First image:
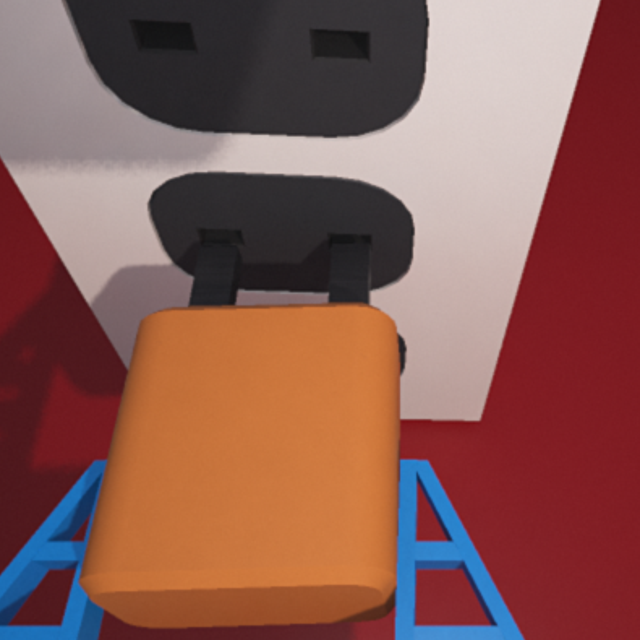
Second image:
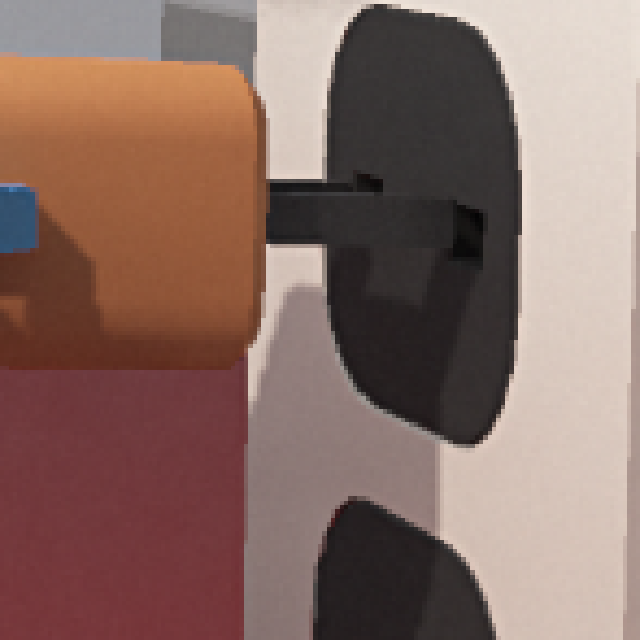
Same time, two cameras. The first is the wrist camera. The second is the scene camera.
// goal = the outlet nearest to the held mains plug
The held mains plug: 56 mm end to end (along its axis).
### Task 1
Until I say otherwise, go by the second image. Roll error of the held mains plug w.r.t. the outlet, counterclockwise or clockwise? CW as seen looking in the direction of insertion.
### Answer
Counterclockwise

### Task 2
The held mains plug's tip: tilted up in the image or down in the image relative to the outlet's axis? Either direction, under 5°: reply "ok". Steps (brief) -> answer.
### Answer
Tip at [389, 212]
30 mm back along its center line: [47, 205]
If it were straight, that would be at [44, 215]
The difference has a component of 9.9 px up in the image
At about 12.16 px/mm, that's 9.9 / 12.16 = 0.8 mm
Its tail end leans asin(0.8 / 30) = 2° that way, so its tip points down in the image
So: ok

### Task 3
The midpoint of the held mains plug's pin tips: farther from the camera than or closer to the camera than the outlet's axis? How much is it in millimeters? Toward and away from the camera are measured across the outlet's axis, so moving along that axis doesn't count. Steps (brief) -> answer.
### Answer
The second image: tip at [389, 212], outlet at [414, 220]
The first image: tip at [287, 249], outlet at [285, 240]
Let g be the gap along the axis, d the offset away from the second image's camera, and s the offset downward in the second image
s ≈ -0.7 mm
In the second image it looks 2.0 mm out along the axis: 0.93 g + 0.37 d = 2.0
In the first image it looks 0.4 mm across the axis (right is positive): -0.95 d + 0.3 s = 0.4
Solving: g = 2.4 mm, d = -0.6 mm
So: 0.6 mm closer
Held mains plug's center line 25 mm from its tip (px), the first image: [272, 384]
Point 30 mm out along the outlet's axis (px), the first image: [263, 404]
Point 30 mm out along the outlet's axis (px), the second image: [70, 224]
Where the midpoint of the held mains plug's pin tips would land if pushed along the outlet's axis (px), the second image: [417, 211]
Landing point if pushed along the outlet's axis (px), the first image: [288, 237]

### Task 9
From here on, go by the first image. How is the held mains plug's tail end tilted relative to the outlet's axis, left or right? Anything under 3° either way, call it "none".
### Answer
none

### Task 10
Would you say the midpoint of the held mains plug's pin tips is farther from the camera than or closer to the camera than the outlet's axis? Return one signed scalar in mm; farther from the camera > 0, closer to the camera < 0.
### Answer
-0.9
